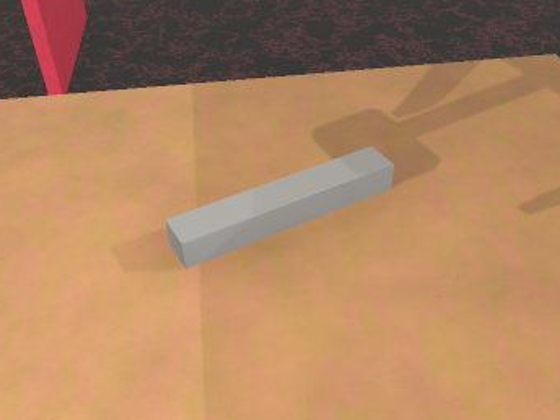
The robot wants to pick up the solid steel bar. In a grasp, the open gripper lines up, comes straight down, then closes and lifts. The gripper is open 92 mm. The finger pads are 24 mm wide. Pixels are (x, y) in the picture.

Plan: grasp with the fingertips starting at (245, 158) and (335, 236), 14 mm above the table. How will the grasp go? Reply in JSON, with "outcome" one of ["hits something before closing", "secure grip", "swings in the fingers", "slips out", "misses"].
{"outcome": "secure grip"}
